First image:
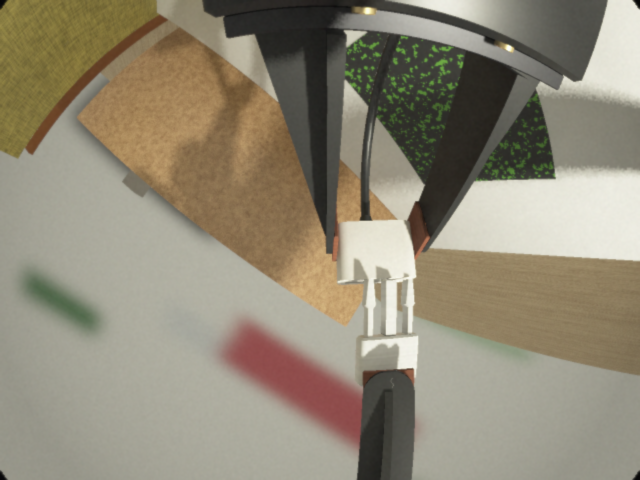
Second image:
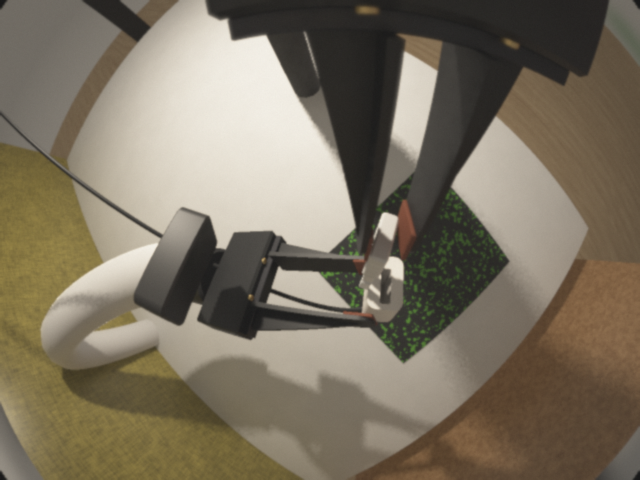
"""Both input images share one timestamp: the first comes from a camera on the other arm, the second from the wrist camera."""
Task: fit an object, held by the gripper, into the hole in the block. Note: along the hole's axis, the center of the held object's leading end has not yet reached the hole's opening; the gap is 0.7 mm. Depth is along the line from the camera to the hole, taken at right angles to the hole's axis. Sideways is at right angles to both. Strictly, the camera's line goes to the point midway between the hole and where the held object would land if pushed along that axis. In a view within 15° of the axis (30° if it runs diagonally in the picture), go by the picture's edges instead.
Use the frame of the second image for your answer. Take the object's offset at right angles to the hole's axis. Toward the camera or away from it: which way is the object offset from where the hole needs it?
Away

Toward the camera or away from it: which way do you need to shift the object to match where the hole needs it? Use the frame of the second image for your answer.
Toward

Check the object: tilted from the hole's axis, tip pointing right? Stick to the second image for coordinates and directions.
no

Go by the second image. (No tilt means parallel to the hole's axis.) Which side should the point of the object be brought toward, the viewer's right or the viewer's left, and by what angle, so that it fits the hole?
The viewer's right, 4°

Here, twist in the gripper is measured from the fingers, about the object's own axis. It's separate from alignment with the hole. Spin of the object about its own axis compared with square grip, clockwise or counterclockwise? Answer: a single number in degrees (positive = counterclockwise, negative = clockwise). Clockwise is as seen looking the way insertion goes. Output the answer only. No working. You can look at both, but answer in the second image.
-21
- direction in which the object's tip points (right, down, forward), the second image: [-0.01, 0.51, 0.86]

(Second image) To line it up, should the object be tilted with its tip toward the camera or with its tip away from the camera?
Tilt it 2° with its tip toward the camera.

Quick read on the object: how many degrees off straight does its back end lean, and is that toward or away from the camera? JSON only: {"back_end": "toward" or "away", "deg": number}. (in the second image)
{"back_end": "toward", "deg": 2}
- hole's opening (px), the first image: [370, 281]
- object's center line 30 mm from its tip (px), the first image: [387, 347]
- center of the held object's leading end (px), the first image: [388, 279]
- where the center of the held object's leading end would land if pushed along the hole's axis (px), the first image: [388, 277]

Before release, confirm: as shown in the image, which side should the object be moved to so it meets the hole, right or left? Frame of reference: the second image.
Right

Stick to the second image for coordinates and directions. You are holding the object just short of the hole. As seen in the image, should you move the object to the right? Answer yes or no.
Yes
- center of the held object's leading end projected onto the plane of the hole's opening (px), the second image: [368, 274]
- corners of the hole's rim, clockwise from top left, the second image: [381, 267], [391, 268], [390, 304], [379, 303]

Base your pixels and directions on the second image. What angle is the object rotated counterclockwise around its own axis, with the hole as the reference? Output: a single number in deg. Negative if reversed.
-12

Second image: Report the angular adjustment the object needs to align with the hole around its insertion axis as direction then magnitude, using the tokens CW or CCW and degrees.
CCW 12
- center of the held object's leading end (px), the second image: [368, 273]
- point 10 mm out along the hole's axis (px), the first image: [371, 302]
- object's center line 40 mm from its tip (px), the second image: [383, 241]
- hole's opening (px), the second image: [385, 285]
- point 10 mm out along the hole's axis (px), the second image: [389, 278]

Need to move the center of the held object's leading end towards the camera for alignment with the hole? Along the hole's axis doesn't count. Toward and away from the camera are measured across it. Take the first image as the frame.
no

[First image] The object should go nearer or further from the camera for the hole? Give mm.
Further, 10.4 mm.

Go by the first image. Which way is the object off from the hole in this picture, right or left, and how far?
Right, 8.5 mm
